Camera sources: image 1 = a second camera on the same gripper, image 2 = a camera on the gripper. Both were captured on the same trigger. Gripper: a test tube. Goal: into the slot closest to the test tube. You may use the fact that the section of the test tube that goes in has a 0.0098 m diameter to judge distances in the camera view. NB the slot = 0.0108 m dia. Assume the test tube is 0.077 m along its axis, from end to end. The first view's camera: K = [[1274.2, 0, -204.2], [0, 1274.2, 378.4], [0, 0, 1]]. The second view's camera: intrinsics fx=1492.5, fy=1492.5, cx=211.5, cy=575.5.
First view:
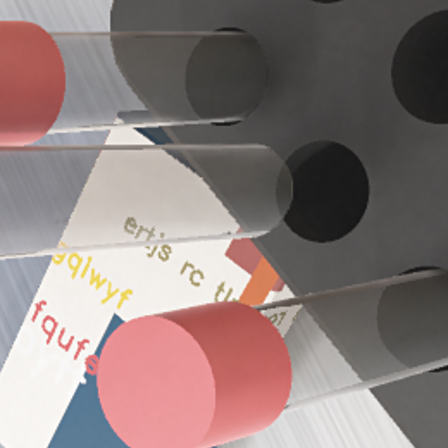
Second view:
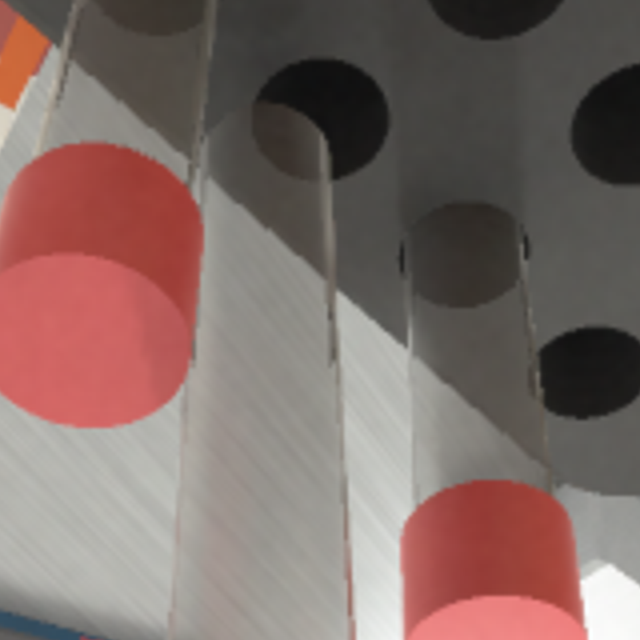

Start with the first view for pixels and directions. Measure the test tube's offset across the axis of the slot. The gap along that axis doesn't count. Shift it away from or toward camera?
Toward

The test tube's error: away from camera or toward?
Away from the camera.

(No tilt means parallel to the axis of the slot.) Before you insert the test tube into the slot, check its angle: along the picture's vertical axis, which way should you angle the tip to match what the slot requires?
Up

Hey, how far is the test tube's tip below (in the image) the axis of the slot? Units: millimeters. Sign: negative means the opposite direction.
-1.0

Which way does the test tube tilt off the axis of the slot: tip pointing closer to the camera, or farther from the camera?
farther

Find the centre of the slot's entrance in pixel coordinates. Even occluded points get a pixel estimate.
x=321, y=191

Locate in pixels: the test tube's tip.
x=254, y=190

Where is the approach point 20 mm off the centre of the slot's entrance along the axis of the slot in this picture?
x=204, y=206

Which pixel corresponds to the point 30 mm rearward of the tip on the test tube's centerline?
x=71, y=199

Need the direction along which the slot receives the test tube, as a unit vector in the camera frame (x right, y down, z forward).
[0.80, -0.16, 0.57]

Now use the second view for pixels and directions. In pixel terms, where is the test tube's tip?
x=263, y=157

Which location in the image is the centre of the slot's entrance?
x=320, y=121

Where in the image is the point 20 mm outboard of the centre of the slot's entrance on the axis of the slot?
x=315, y=278

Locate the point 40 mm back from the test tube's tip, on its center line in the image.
x=262, y=521

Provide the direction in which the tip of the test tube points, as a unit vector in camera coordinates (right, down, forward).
[0.03, -0.71, 0.70]

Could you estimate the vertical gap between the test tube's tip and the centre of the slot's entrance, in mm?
5.8 mm

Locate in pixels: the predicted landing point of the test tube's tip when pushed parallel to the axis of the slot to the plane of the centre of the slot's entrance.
x=267, y=116

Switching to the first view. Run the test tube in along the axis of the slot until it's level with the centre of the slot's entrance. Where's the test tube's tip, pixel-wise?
x=286, y=186

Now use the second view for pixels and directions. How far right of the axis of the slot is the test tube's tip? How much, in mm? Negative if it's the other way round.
-4.2
